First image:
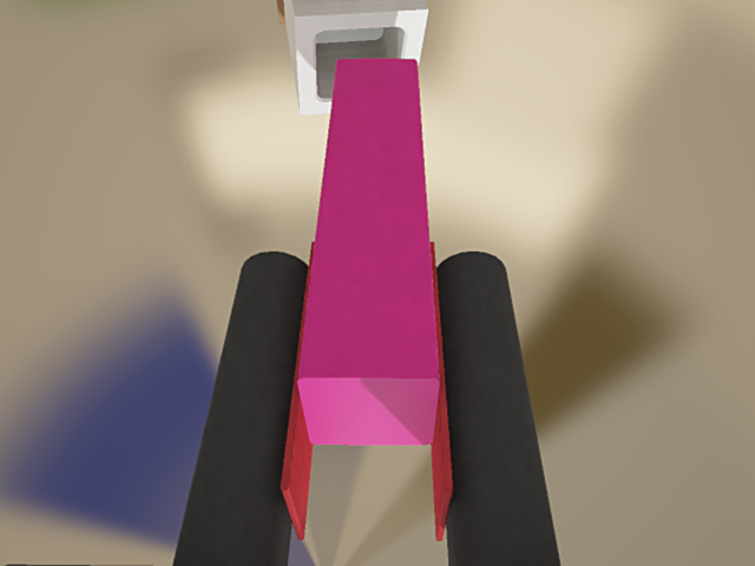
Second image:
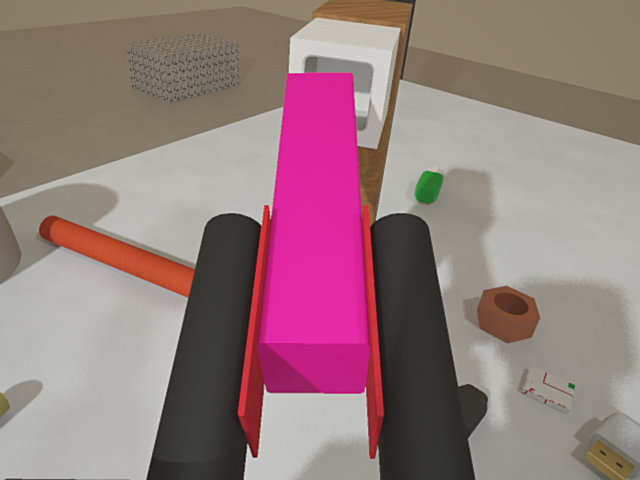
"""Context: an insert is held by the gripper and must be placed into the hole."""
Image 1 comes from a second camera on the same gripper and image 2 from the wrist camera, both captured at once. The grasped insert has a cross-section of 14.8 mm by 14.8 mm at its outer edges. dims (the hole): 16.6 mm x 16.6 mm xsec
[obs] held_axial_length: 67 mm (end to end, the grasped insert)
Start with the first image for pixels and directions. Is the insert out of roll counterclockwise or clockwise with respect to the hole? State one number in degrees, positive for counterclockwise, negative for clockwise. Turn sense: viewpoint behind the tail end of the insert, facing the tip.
4.0
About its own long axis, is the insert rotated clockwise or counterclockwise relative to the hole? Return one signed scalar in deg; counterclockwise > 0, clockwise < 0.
4.0
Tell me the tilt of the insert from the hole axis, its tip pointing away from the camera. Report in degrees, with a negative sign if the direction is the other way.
17.0
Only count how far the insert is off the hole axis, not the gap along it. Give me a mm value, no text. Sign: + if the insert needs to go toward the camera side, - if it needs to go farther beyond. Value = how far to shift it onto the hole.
1
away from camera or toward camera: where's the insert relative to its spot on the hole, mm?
away from camera, 1 mm
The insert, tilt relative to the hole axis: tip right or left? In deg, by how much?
Right, 7.9 deg
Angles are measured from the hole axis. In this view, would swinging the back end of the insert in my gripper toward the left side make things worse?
Yes
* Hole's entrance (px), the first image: x=359, y=66
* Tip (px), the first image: x=377, y=95
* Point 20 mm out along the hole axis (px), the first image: x=377, y=146
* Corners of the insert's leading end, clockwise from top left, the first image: x=335, y=58, x=418, y=58, x=415, y=129, x=340, y=129
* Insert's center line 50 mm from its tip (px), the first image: x=372, y=296
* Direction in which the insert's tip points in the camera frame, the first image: [0.01, -0.74, 0.67]
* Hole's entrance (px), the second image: x=335, y=95
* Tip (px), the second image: x=320, y=102
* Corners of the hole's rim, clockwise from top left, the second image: x=304, y=55, x=374, y=65, x=364, y=133, x=300, y=123
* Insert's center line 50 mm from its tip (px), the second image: x=316, y=272
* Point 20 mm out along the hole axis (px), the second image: x=319, y=123
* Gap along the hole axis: 8 mm
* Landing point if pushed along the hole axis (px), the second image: x=326, y=92
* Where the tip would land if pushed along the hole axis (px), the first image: x=370, y=67
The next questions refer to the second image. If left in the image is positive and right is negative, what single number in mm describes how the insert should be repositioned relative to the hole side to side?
-2 mm
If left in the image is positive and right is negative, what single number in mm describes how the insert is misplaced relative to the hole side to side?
+2 mm
